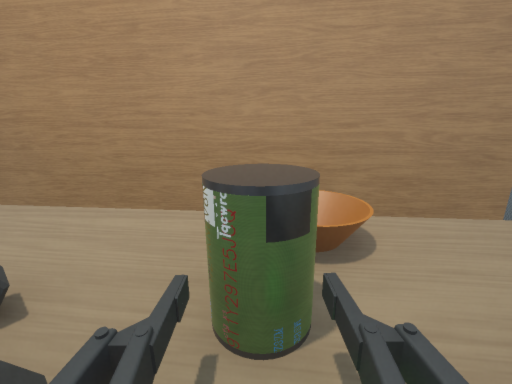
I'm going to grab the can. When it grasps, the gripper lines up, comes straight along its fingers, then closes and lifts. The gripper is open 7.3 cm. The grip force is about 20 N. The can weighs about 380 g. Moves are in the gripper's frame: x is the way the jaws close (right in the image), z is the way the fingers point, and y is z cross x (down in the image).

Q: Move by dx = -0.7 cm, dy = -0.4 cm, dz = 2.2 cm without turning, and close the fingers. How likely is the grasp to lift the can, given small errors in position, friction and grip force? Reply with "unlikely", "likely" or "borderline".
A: unlikely

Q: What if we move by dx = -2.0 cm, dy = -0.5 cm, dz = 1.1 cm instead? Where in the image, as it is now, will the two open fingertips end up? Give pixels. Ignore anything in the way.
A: (158, 267) and (284, 265)

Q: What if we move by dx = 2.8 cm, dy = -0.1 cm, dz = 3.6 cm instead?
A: (242, 251) and (348, 250)
